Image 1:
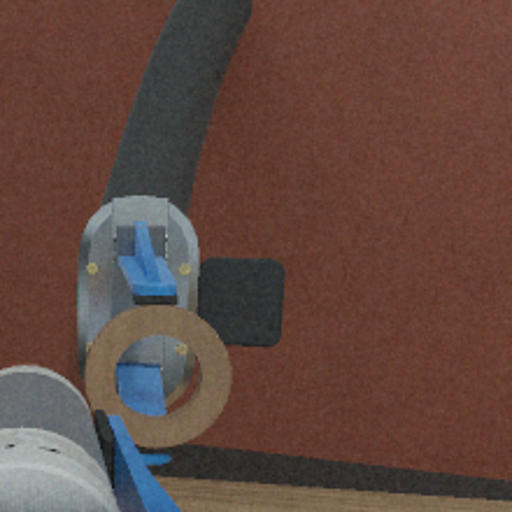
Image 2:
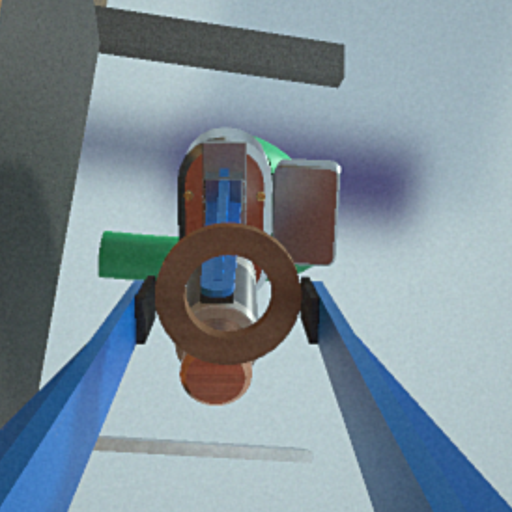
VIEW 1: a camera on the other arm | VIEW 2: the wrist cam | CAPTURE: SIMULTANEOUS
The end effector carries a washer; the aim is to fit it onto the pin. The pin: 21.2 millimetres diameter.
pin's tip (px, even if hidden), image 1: [26, 406]
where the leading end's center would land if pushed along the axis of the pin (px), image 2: [229, 273]
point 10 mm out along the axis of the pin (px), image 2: [214, 398]
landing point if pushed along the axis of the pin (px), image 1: [166, 390]
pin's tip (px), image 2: [215, 378]
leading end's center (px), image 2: [228, 291]
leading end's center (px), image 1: [157, 378]
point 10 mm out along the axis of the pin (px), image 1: [26, 395]

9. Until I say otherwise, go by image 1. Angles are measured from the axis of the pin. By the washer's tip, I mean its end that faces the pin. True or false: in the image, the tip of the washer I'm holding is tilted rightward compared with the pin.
False

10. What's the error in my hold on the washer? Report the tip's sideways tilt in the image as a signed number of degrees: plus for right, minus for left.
-3°
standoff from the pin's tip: 12.0 mm
